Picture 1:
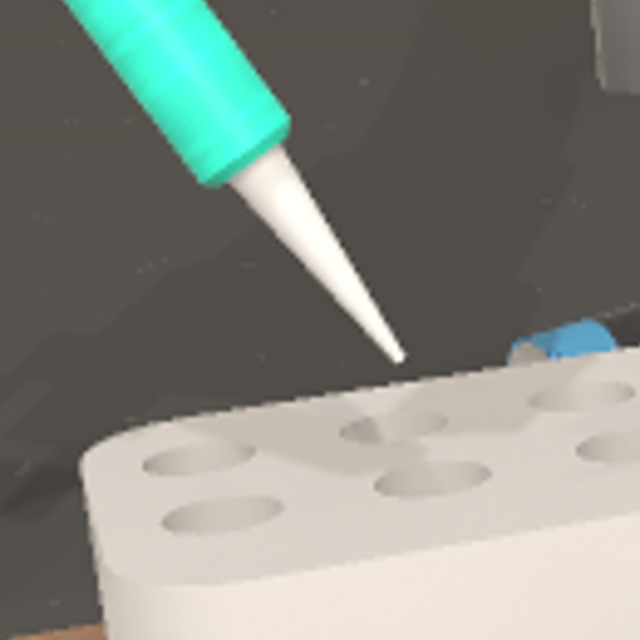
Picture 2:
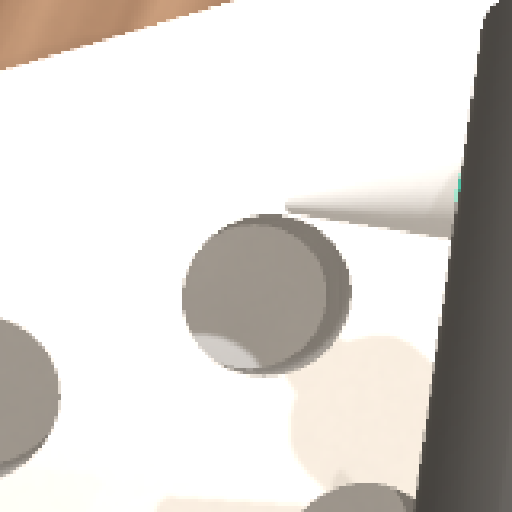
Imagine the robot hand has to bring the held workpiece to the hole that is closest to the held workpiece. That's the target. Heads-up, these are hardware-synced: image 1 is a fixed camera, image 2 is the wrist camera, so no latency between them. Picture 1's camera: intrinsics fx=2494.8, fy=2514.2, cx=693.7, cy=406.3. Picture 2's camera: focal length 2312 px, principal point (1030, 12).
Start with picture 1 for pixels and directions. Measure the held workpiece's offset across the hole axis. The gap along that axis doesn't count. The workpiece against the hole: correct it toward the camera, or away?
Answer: away
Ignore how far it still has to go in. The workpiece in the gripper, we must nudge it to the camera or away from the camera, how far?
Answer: Away from the camera, 5.0 mm.
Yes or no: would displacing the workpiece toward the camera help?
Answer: No
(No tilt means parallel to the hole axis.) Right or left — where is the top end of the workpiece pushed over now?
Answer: It is pushed over to the left.
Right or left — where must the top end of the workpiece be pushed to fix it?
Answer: It must be pushed to the right.
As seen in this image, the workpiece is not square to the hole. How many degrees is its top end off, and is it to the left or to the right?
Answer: 30 degrees, to the left
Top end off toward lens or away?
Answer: away
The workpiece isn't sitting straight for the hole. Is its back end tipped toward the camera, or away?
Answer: Away
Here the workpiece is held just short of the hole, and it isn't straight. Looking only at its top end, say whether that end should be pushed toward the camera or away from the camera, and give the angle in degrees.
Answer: Toward the camera, 7°
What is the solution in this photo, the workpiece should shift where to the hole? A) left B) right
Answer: B
